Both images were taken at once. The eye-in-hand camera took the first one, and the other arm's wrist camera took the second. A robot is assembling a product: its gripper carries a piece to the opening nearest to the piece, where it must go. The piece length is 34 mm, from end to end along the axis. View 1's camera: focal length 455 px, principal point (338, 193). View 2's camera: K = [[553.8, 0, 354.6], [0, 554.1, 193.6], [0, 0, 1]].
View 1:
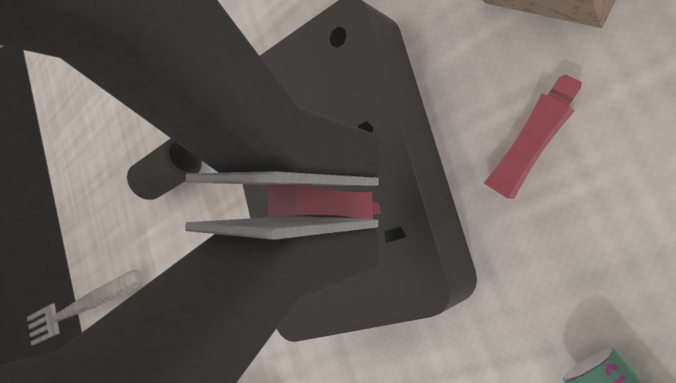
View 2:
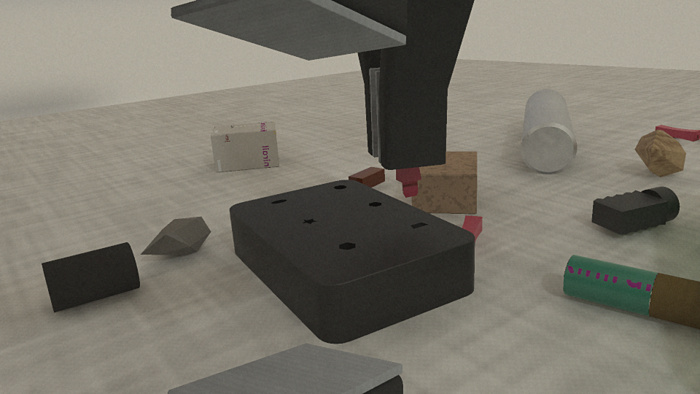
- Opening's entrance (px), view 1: (394, 234)
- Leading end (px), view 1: (373, 209)
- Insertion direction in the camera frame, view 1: [0.58, 0.00, 0.82]
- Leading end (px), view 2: (410, 196)
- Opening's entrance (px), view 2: (418, 225)
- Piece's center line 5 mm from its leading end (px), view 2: (408, 183)
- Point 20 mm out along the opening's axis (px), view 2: (417, 174)
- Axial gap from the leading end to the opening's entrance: 9.4 mm
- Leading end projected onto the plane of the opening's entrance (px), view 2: (410, 219)
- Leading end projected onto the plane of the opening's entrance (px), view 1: (391, 208)
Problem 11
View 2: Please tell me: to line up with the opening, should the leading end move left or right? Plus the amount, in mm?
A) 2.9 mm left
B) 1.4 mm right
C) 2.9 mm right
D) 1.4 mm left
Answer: C
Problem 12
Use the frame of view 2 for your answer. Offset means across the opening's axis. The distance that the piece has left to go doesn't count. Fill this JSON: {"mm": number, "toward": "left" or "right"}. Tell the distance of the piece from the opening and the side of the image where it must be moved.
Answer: {"mm": 2.9, "toward": "right"}
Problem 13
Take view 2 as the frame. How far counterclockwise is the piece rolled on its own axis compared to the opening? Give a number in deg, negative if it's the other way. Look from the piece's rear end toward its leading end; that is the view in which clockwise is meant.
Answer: -13
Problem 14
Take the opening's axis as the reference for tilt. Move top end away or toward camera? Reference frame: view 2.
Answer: toward
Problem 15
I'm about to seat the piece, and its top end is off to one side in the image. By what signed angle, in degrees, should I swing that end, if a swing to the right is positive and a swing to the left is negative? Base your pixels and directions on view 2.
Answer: 3°
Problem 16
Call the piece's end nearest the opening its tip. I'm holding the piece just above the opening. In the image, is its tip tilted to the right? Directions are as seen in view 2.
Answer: Yes
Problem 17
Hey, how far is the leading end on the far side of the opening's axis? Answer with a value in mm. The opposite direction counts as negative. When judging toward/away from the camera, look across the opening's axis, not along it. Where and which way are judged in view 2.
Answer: 6.4
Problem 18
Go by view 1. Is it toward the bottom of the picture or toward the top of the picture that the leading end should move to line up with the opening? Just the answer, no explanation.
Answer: Down
